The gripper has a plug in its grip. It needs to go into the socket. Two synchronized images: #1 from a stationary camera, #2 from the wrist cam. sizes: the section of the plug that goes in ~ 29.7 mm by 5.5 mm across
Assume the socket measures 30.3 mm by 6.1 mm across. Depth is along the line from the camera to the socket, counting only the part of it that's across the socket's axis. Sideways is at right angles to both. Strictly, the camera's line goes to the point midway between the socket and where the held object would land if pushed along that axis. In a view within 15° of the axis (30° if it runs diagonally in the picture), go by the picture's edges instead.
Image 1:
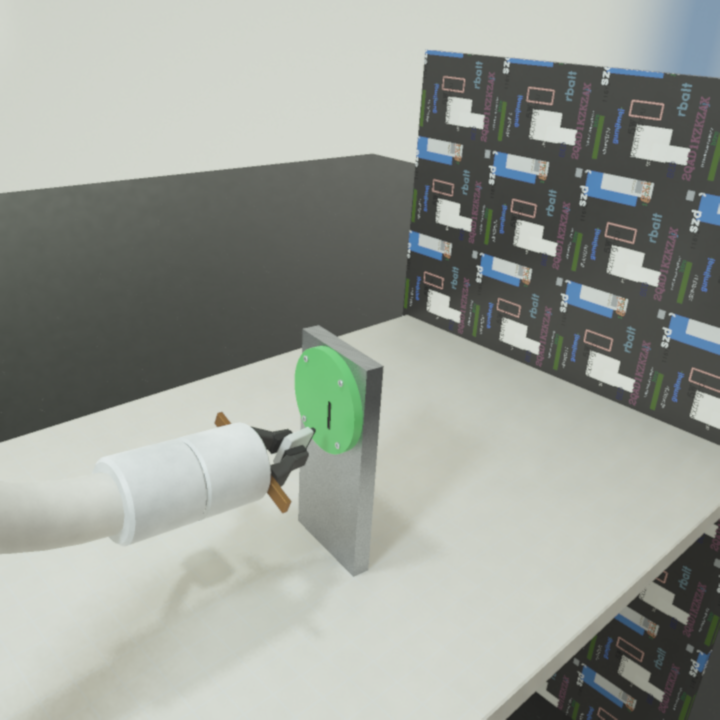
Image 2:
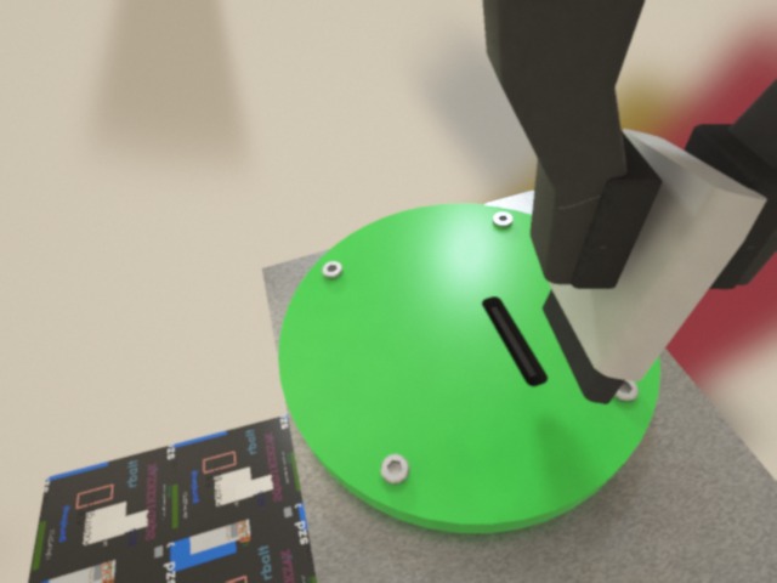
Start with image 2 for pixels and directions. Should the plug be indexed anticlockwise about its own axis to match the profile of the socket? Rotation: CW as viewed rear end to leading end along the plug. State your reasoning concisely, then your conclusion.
Across its leading end, its midline runs from (559, 347) to (583, 351)
Matched to the socket, that would run from (561, 350) to (581, 349)
So it's rolled about 18° clockwise
Final answer: Yes
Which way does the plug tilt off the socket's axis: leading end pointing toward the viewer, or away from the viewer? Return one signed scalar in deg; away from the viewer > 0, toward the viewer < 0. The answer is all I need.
-23
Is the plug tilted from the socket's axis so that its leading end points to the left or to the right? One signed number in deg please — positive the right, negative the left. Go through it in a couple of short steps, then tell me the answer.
Leading end at (571, 349)
30 mm back along its center line: (646, 221)
If it were straight, that would be at (611, 249)
The difference has a component of 32.3 px to the right
At about 6.66 px/mm, that's 32.3 / 6.66 = 4.8 mm
Its rear end leans asin(4.8 / 30) = 9° that way, so its leading end points to the left
Final answer: -9
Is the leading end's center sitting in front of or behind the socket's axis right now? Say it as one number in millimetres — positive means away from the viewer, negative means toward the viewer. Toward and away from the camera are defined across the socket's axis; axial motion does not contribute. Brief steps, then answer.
Image 2: leading end at (571, 349), socket at (512, 338)
Image 1: leading end at (308, 440), socket at (329, 415)
Let g be the gap along the axis, d the offset away from image 2's camera, and s the offset to the right in image 2
s ≈ 13.4 mm
In image 2 it looks 0.2 mm out along the axis: 0.56 g + 0.83 d - 0.08 s = 0.2
In image 1 it looks 25.1 mm out along the axis: 0.87 g - 0.48 d - 0.12 s = 25.1
Solving: g = 23.0 mm, d = -14.0 mm
Final answer: -14.0
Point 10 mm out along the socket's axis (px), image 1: (320, 418)
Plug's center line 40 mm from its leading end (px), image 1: (282, 451)
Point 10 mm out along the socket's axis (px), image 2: (516, 316)
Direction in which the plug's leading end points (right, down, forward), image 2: [-0.22, 0.81, 0.55]
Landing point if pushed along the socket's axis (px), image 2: (551, 398)
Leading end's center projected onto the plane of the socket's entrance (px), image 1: (328, 433)
